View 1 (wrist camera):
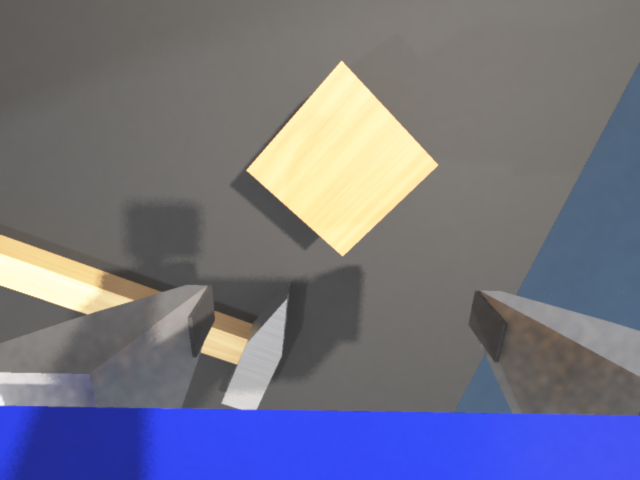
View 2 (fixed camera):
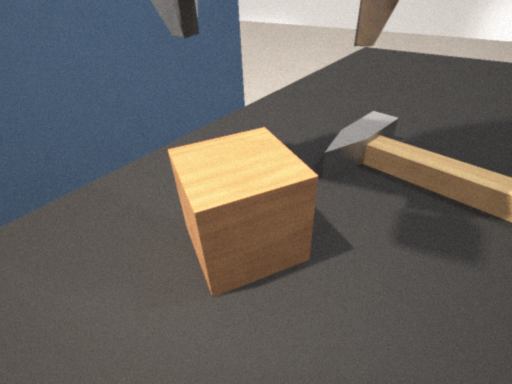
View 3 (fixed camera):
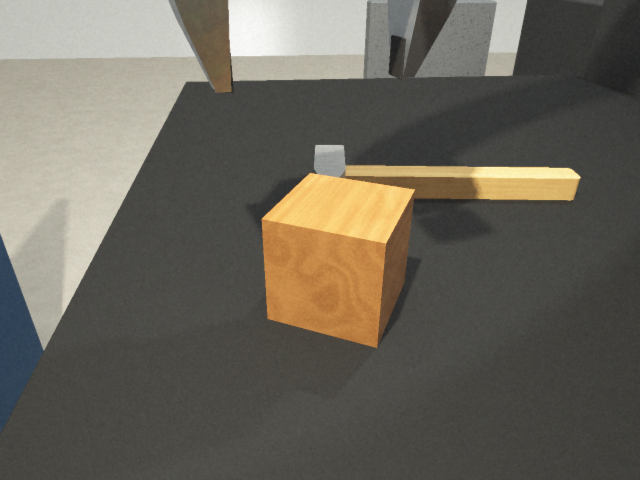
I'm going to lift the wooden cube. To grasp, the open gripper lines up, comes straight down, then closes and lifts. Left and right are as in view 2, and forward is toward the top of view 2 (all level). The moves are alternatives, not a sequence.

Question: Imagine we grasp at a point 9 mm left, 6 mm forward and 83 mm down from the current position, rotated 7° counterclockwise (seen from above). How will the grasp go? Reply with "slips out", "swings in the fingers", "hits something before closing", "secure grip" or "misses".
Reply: slips out

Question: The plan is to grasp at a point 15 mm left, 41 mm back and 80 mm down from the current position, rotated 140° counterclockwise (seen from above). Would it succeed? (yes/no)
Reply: yes

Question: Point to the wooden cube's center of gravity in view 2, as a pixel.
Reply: [240, 206]

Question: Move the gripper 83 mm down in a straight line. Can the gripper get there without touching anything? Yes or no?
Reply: Yes

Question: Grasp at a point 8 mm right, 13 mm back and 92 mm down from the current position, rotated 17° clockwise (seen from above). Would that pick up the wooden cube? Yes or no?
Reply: No

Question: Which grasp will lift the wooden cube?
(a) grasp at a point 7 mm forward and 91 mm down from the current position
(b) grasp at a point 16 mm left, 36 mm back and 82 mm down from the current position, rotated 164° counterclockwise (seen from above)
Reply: (b)

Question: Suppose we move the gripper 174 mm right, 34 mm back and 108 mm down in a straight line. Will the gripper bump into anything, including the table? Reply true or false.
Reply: true

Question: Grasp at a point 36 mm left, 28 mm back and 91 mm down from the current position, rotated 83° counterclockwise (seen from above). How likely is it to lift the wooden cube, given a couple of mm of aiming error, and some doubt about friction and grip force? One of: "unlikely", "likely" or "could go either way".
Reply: could go either way

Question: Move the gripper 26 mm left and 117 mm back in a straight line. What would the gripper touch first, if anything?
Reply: Nothing

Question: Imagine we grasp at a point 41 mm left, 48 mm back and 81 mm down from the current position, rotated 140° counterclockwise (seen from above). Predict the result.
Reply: It's held firmly, and lifts cleanly.

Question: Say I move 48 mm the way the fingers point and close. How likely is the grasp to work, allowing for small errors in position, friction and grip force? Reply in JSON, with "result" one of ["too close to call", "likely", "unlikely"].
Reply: {"result": "unlikely"}

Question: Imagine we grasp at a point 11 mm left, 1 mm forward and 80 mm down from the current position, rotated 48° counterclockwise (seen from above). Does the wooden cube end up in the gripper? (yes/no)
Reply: no

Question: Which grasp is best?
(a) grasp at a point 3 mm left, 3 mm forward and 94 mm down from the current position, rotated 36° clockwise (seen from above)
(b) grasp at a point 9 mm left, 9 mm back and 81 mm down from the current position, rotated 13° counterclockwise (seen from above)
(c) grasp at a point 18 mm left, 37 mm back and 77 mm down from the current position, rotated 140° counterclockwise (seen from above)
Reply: (c)
